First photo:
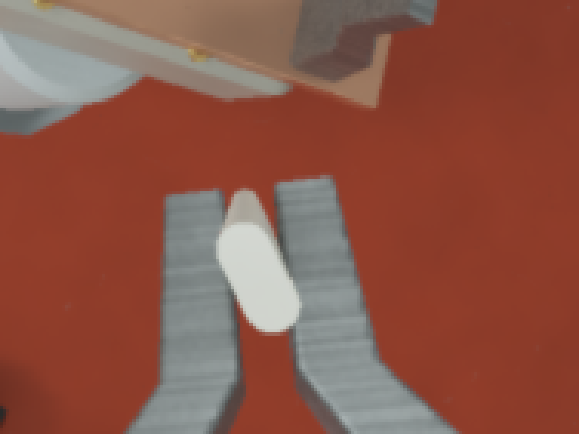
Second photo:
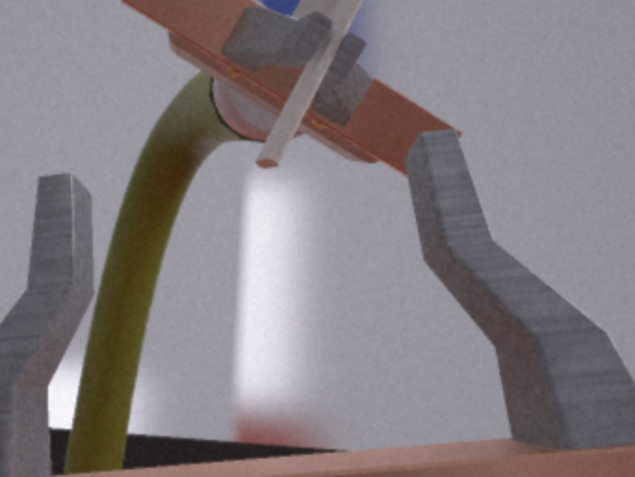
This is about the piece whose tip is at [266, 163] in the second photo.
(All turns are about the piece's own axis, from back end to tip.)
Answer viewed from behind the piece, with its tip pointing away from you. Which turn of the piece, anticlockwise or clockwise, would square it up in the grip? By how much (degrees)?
21° clockwise
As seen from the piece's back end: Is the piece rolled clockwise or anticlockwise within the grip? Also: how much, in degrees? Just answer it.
21° anticlockwise
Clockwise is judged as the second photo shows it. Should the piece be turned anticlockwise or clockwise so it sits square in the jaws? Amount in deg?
21° anticlockwise
